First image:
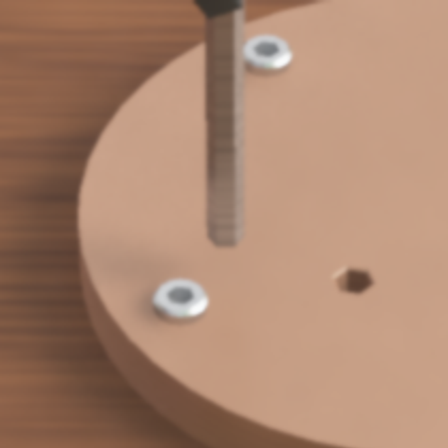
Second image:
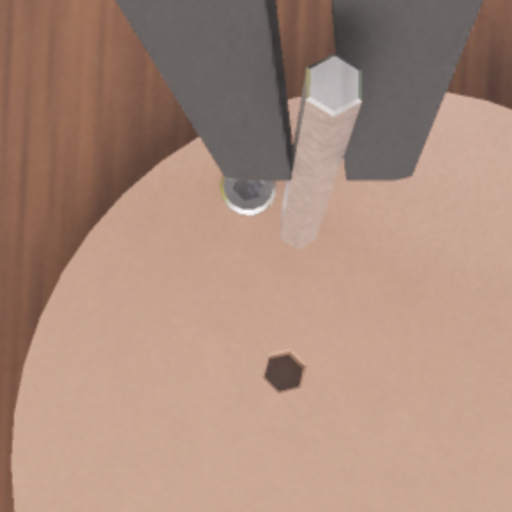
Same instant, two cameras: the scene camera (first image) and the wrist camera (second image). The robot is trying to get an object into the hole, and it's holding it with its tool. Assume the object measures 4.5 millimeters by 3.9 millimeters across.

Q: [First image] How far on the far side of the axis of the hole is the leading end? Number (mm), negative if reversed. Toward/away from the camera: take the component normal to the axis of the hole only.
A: 0

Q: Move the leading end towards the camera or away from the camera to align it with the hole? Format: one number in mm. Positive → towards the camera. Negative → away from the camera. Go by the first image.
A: 0

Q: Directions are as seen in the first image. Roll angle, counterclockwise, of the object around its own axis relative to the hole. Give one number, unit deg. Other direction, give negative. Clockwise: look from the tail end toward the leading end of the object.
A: 14

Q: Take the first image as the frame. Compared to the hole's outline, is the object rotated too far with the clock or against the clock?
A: against

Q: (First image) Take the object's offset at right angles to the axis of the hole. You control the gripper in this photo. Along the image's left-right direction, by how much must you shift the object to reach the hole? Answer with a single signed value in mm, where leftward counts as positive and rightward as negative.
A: -15 mm

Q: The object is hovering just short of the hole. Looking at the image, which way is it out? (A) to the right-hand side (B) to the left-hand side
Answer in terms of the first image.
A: B
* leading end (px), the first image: [225, 237]
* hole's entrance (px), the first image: [353, 280]
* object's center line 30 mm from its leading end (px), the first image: [224, 35]
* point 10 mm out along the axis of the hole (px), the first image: [355, 216]
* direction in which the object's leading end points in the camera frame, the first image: [-0.01, 0.68, 0.73]
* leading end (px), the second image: [297, 229]
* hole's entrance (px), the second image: [284, 371]
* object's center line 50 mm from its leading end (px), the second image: [322, 132]
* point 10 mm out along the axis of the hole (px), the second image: [287, 364]
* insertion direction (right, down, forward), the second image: [-0.08, 0.02, 1.00]
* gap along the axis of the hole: 6 mm
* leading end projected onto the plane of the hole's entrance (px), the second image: [295, 237]
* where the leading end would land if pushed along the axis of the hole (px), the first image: [225, 276]

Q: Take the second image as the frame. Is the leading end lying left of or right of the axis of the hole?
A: right

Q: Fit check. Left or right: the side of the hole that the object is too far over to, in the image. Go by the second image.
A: Right
